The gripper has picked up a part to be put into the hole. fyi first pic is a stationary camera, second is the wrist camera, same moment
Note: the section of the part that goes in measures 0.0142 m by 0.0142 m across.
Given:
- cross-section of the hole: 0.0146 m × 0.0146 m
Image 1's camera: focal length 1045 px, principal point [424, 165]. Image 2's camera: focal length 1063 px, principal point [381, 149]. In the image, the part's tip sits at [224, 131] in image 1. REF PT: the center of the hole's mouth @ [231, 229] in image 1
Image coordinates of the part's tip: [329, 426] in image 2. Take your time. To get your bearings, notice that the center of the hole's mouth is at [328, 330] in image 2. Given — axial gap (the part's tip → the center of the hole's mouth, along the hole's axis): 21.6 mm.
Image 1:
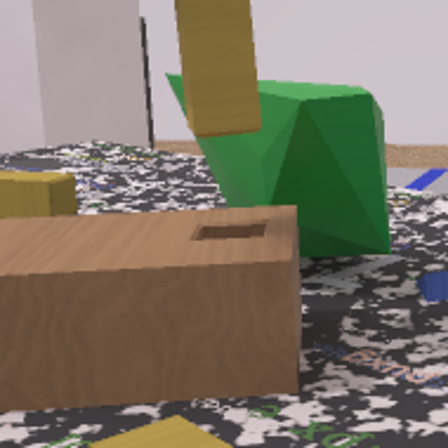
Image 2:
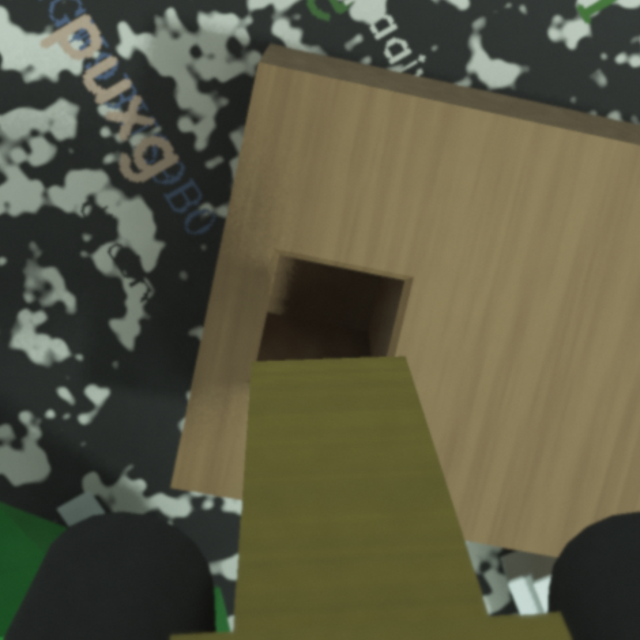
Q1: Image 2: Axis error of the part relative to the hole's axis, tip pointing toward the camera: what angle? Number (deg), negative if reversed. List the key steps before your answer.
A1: If it were straight, the part would be seen about 24° from end-on
It's seen about 25° from end-on
Its tail end leans 25 - 24 = 1° away from the camera, so its tip points toward the camera
=> 1

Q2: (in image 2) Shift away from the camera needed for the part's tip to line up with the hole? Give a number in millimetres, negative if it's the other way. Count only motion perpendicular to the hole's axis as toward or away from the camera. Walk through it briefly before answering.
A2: Image 2: tip at [329, 426], hole at [328, 330]
Image 1: tip at [224, 131], hole at [231, 229]
Let g be the gap along the axis, d the offset away from image 2's camera, and s the offset to the right in image 2
s ≈ -0.2 mm
In image 2 it looks 9.0 mm out along the axis: 0.33 g + 0.94 d = 9.0
In image 1 it looks 21.4 mm out along the axis: 0.97 g + 0.23 d - 0.03 s = 21.4
Solving: g = 21.6 mm, d = 2.0 mm
=> -2.0

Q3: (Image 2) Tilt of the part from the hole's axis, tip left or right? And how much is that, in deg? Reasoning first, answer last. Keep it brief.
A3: Tip at [329, 426]
20 mm back along its center line: [341, 539]
If it were straight, that would be at [331, 539]
The difference has a component of 10.0 px right
At about 13.22 px/mm, that's 10.0 / 13.22 = 0.8 mm
Its tail end leans asin(0.8 / 20) = 2° that way, so its tip points left
=> 2° left

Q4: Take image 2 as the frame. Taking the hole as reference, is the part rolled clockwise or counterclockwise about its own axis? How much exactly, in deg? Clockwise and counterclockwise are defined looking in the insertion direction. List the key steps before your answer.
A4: Across its tip, its midline runs from [263, 429] to [394, 424]
Matched to the hole, that would run from [265, 415] to [392, 437]
So it's rolled about 13° counterclockwise
=> 13° counterclockwise

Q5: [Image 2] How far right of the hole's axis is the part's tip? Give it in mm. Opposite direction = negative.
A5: -0.2
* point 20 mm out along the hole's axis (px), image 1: [225, 139]
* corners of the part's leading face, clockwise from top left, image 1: [192, 130], [248, 125], [257, 132], [199, 138]
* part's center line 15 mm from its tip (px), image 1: [217, 62]
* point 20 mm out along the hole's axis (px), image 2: [330, 400]
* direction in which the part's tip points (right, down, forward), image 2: [-0.09, -0.17, 0.98]
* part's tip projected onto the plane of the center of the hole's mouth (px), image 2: [327, 346]
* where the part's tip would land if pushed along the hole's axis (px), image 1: [230, 227]
